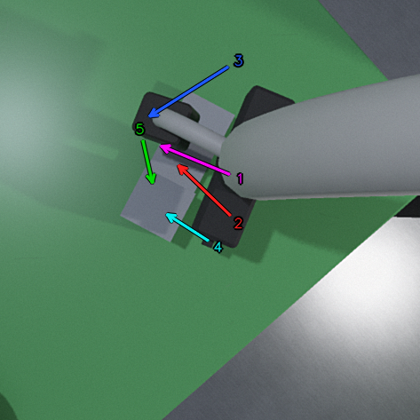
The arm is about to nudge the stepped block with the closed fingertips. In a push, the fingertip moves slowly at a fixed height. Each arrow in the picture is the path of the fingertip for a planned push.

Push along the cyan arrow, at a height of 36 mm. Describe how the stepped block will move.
It slides, and turns clockwise by about 10° (seen from above).

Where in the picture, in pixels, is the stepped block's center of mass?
[168, 184]

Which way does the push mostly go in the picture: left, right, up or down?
left

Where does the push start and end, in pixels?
From [207, 240] to [167, 214]
